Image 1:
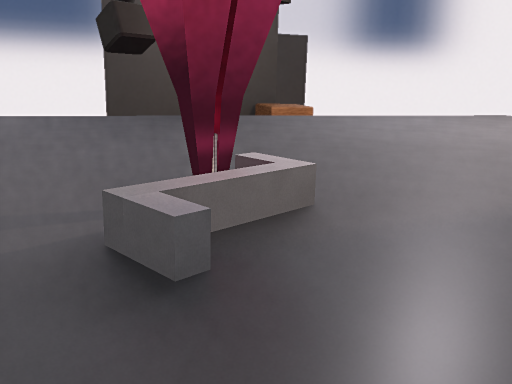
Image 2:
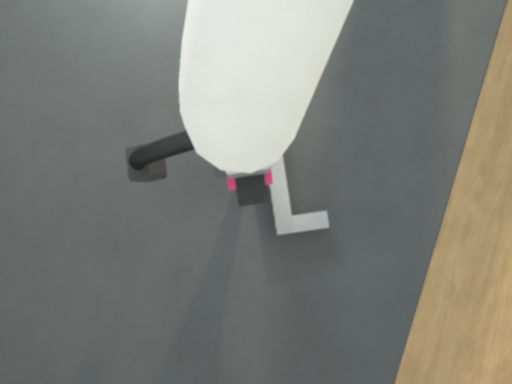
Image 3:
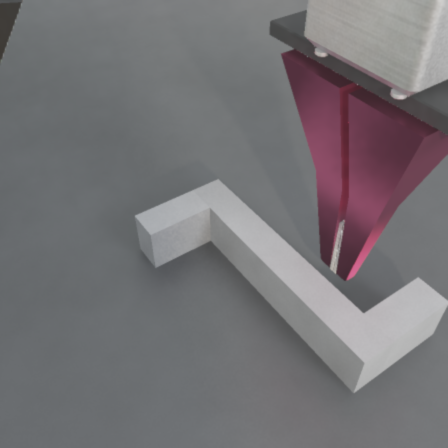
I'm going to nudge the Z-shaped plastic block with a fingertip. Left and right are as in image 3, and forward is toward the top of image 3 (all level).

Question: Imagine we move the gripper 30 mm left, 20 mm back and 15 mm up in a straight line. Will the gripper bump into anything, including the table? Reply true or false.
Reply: true
